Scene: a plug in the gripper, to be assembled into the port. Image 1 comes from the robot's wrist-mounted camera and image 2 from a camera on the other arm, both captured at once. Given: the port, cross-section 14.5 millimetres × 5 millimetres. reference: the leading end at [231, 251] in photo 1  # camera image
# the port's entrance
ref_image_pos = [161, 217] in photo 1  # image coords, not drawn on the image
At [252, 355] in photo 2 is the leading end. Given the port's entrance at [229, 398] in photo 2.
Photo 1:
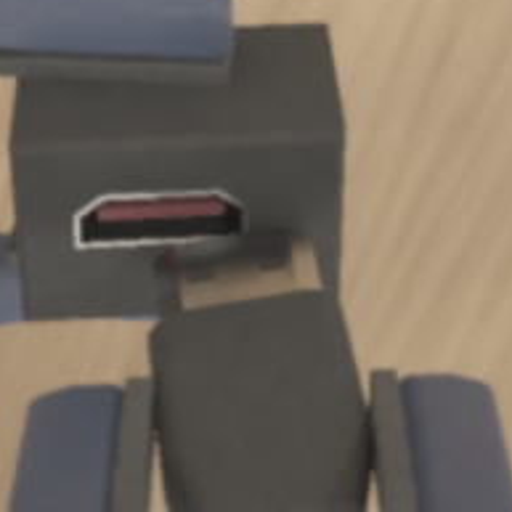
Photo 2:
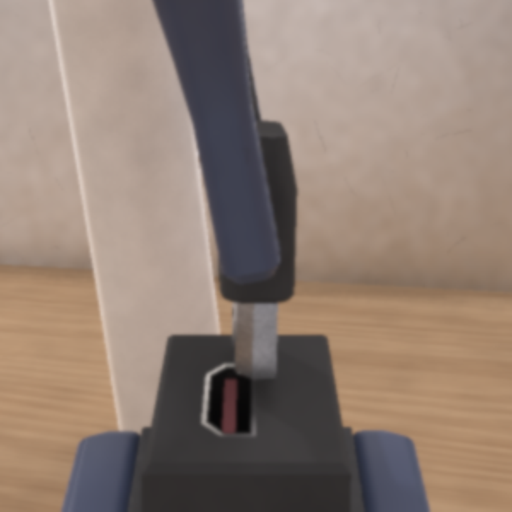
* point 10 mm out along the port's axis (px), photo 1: [161, 306]
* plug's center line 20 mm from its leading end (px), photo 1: [266, 450]
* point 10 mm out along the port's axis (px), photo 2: [230, 313]
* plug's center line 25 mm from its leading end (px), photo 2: [257, 148]
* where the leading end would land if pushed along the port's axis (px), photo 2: [251, 370]
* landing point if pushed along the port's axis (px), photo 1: [230, 235]
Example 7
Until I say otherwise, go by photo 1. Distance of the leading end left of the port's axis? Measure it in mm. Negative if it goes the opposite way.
-6.1
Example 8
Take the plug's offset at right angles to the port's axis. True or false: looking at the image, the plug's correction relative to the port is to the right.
False
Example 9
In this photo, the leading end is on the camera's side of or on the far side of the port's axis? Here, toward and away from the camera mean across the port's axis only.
far side
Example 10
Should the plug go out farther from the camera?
No
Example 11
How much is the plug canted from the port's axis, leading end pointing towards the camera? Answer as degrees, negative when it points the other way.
1
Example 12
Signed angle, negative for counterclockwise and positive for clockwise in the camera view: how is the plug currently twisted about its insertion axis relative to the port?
-3°
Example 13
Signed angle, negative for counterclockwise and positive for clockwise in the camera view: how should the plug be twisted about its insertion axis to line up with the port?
3°
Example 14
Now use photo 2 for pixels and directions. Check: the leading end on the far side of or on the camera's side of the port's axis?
far side
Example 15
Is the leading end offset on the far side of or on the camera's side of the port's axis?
far side
